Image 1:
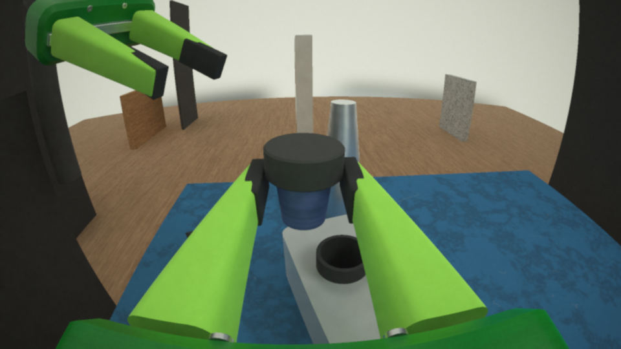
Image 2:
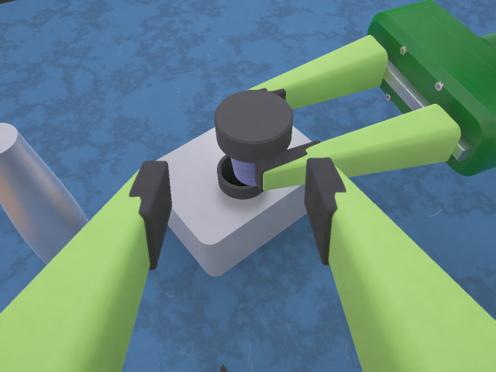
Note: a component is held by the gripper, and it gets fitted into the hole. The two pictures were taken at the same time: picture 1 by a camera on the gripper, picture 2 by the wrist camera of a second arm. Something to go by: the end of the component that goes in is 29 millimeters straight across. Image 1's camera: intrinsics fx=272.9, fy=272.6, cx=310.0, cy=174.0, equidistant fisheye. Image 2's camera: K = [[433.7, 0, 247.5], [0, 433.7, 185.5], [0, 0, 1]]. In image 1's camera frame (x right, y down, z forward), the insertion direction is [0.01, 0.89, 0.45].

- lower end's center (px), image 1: (303, 216)
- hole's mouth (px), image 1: (343, 251)
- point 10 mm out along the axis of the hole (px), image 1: (344, 239)
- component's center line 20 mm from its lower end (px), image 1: (303, 186)
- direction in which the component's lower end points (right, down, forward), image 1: [-0.02, 0.89, 0.45]
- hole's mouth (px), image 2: (242, 168)
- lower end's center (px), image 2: (254, 169)
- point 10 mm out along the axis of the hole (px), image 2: (242, 159)
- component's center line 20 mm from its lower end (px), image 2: (254, 145)
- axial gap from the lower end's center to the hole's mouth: 27.6 mm
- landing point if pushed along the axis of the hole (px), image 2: (255, 196)
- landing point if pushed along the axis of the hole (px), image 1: (304, 252)

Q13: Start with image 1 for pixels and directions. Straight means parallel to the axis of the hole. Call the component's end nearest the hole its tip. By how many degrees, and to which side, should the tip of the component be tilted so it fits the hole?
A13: 2° to the right

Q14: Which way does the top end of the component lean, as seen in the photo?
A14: Right

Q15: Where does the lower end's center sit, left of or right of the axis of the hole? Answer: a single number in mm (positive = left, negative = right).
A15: 24.5

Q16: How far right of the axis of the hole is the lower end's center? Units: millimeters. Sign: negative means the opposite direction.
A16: -24.5
